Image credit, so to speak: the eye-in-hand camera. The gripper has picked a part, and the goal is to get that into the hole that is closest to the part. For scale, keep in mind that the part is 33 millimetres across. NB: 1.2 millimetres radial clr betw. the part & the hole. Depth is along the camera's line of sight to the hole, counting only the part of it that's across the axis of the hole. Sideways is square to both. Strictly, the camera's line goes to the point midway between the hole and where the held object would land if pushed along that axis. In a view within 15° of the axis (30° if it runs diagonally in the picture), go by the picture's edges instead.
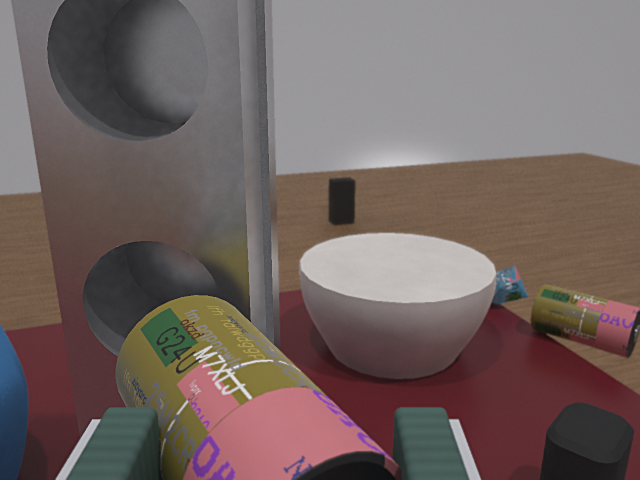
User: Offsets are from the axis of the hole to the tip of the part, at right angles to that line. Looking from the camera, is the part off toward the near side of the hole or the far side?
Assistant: Far side

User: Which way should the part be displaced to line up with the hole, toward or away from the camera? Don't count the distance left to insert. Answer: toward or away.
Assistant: toward

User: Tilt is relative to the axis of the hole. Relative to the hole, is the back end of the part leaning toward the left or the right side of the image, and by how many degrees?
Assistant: Toward the right side, 29 degrees

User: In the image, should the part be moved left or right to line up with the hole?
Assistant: Left

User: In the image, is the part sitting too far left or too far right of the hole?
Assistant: Right
